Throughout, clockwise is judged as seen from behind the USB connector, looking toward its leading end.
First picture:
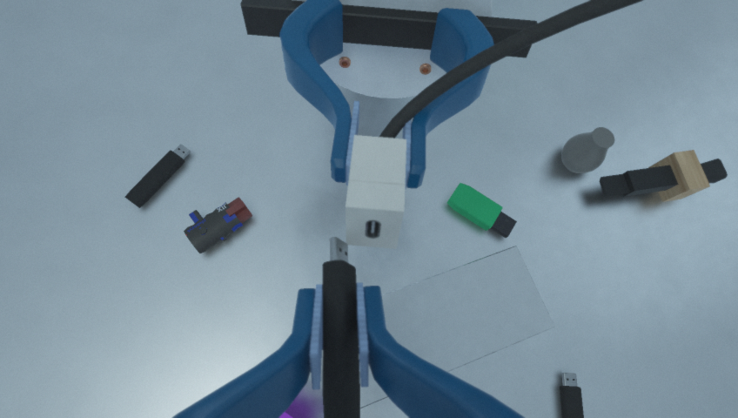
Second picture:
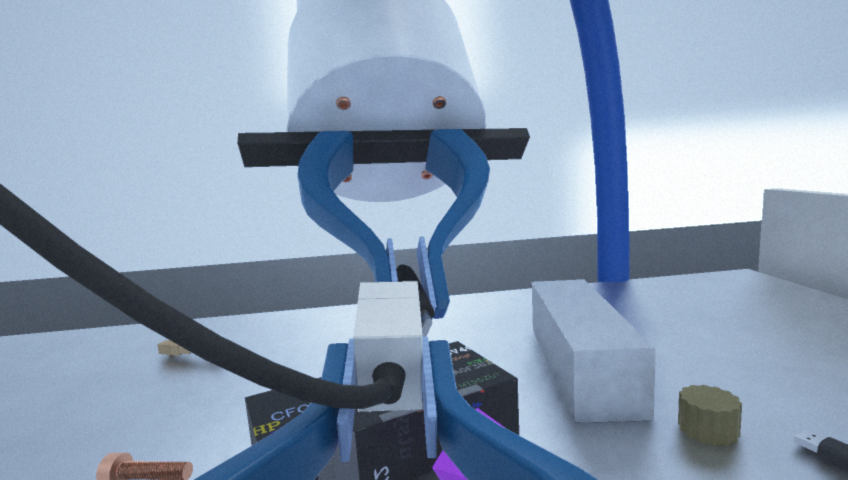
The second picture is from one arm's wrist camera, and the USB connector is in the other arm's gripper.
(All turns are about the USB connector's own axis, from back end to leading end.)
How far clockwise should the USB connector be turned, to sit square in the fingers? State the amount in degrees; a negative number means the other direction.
25
